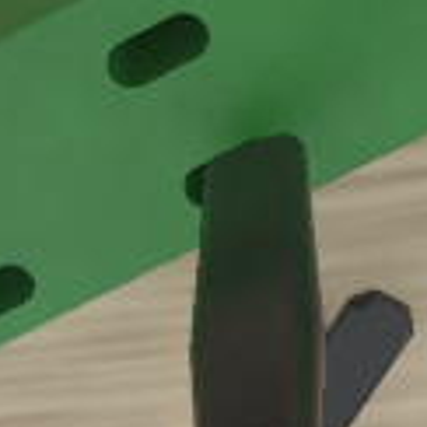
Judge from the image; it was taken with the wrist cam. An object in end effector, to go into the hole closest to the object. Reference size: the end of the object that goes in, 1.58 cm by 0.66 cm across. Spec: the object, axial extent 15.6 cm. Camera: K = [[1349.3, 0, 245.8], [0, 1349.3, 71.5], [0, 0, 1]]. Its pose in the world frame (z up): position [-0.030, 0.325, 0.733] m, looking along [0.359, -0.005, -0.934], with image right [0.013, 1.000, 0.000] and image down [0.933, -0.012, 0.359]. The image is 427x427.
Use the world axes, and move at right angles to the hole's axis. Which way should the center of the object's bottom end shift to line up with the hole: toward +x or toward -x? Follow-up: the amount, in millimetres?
5 mm +x
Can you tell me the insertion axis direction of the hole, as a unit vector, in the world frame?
[0.00, 0.00, -1.00]
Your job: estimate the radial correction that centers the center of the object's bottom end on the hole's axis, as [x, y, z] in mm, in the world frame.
[4.7, -3.5, 0.0]
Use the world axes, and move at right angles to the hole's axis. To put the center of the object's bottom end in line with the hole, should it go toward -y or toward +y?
-y
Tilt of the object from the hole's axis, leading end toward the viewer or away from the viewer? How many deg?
3° away
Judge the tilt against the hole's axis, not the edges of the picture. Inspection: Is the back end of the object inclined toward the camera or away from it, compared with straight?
The back end is inclined 3° toward the camera.
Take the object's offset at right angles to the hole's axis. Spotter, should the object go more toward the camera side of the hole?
No
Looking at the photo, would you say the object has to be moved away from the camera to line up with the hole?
Yes
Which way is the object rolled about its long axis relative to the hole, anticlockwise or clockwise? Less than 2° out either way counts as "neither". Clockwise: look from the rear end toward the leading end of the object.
clockwise
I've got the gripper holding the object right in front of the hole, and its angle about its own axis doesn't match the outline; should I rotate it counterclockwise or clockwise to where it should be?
Rotate it 10° counterclockwise.
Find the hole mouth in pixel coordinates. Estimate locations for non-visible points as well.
(233, 173)
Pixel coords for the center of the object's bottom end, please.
(255, 153)
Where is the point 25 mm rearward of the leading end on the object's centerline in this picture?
(256, 220)
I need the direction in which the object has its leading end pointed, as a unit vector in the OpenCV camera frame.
[0.00, -0.30, 0.95]
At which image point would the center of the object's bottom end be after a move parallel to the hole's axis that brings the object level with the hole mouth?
(255, 145)
